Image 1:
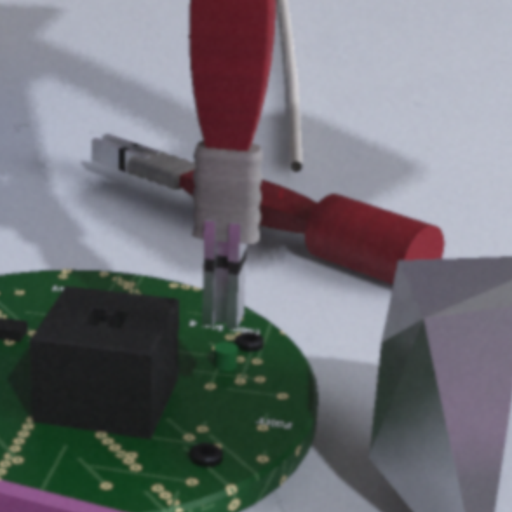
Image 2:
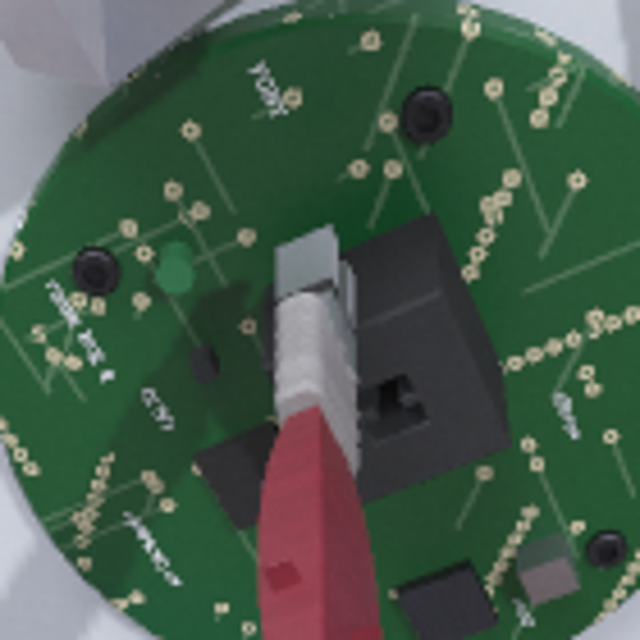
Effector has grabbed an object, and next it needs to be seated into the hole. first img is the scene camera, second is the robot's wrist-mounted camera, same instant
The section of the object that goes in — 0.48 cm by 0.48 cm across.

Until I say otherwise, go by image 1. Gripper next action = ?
Shift the object 16.4 mm left and 4.3 mm farther from the camera. Then guide it straight in.
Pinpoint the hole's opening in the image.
(106, 317)
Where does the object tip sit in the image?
(223, 319)
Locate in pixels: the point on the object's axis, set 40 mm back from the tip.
(231, 40)
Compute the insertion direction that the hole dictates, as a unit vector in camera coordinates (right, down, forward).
[0.04, 0.90, 0.43]
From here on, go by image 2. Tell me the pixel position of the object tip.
(315, 260)
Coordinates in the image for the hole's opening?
(389, 410)
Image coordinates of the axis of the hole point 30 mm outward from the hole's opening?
(399, 626)
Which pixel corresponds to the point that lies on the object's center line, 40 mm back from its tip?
(319, 564)
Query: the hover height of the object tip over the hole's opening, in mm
2.1 mm
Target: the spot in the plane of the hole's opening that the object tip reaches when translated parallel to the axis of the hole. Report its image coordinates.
(315, 247)
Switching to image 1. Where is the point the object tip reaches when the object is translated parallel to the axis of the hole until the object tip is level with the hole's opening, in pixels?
(222, 333)
